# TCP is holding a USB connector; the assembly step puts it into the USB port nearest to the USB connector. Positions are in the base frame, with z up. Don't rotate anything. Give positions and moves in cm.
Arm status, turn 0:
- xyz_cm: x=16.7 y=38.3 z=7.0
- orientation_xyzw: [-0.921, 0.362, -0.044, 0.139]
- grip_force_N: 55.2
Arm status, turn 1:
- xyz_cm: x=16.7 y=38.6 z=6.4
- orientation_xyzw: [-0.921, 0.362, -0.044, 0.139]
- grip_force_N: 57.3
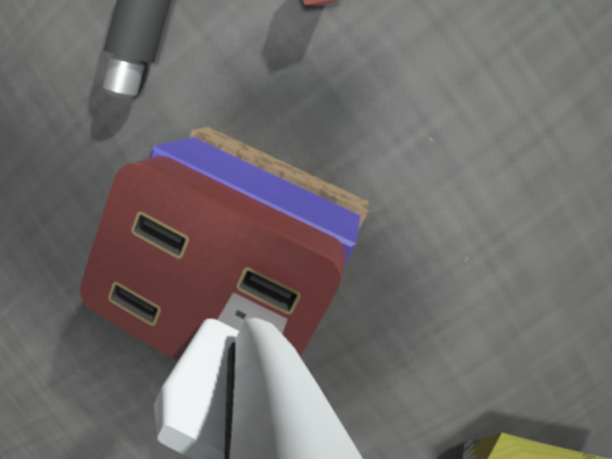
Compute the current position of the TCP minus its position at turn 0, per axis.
x=0.0 y=0.3 z=-0.6

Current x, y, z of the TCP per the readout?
x=16.7 y=38.6 z=6.4

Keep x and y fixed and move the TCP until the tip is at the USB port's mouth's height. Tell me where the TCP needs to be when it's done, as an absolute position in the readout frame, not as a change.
x=16.7 y=38.6 z=5.5
